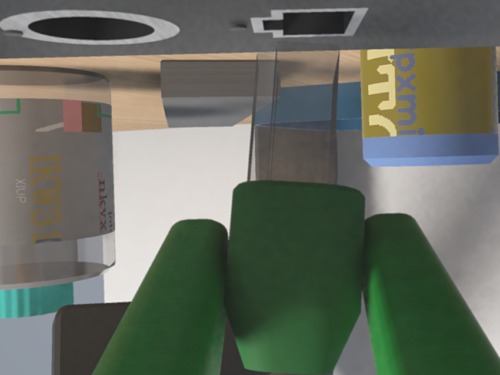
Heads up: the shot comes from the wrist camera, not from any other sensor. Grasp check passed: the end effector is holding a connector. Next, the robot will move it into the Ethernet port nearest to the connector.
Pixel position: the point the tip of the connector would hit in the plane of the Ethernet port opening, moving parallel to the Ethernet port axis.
x=305, y=26
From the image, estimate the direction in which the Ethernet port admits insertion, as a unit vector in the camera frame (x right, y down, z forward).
[-0.03, -1.00, -0.01]
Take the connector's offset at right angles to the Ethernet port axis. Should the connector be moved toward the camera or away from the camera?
toward the camera
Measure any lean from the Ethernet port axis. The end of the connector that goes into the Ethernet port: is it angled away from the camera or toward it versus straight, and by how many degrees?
Away from the camera, 13°
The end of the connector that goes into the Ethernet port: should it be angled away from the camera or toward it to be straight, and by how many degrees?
Toward the camera, 13°
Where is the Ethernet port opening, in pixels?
x=316, y=23
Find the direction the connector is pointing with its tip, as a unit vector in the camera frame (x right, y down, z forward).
[0.06, -0.98, 0.21]
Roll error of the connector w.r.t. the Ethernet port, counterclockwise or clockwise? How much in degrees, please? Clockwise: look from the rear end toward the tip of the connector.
Counterclockwise, 1°
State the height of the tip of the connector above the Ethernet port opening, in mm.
4.0 mm
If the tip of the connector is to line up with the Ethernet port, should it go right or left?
Right
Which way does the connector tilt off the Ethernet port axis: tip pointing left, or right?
Right
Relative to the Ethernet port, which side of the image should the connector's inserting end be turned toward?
Left
